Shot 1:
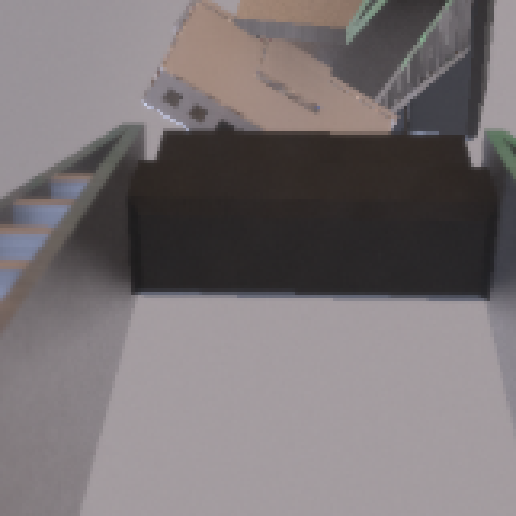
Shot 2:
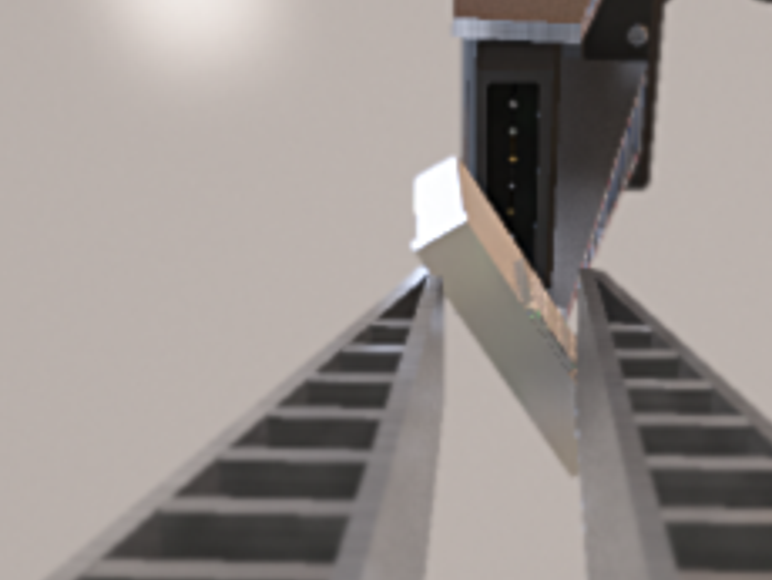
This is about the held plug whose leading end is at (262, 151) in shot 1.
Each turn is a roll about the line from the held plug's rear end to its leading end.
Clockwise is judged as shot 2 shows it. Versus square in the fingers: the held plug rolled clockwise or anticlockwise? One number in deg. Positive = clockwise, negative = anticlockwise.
-31
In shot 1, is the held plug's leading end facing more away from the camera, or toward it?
Toward
